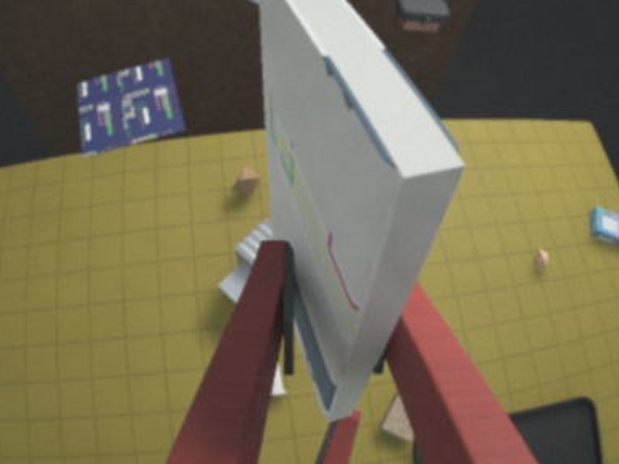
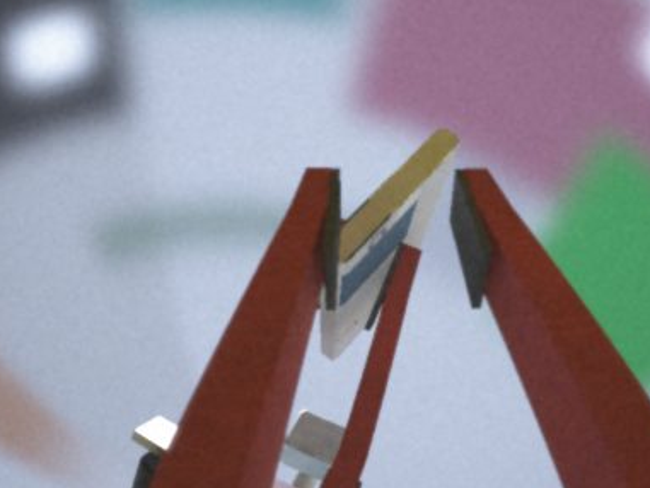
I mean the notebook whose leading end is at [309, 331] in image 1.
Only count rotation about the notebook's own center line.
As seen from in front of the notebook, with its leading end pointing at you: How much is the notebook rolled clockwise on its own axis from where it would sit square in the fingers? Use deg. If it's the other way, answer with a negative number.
16.7
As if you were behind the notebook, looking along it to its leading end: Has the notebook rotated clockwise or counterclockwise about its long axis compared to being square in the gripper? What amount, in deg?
16.7° counterclockwise
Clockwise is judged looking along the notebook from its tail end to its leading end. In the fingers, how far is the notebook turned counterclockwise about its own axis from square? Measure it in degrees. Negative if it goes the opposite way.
16.7
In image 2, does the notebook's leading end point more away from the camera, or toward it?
Toward
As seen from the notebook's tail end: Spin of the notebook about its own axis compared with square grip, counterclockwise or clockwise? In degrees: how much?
16.7° counterclockwise
